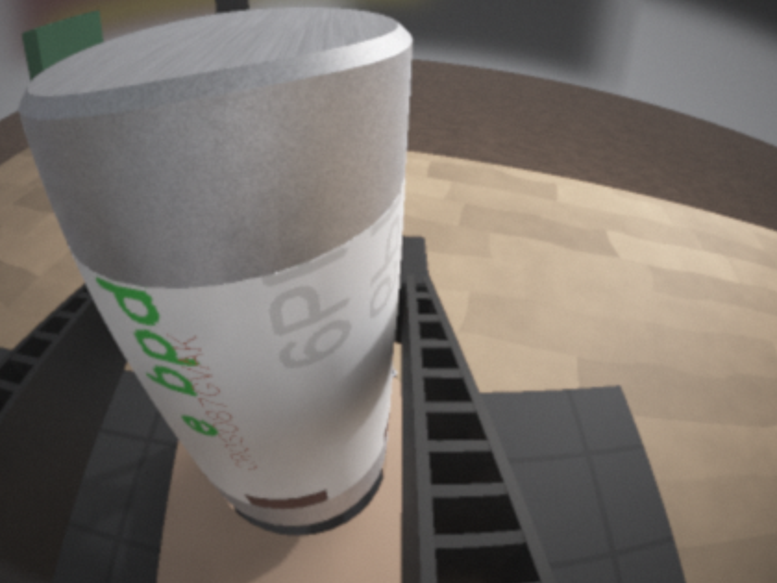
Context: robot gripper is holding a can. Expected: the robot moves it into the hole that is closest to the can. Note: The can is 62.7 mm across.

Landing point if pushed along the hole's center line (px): [298, 456]
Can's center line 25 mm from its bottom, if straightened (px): [284, 399]
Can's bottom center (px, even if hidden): [293, 440]
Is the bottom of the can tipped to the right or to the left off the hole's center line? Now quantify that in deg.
1° right
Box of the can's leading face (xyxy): [211, 372, 380, 520]
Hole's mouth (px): [298, 453]
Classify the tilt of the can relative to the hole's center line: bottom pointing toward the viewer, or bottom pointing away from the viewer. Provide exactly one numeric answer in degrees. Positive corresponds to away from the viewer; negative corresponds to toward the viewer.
1
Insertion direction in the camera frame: [-0.04, 0.79, 0.61]
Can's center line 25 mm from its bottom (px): [282, 401]
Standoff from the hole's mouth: 12.5 mm
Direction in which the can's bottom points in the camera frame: [-0.02, 0.77, 0.63]
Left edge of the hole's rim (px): [213, 469]
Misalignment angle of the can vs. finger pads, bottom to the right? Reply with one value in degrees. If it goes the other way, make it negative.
1
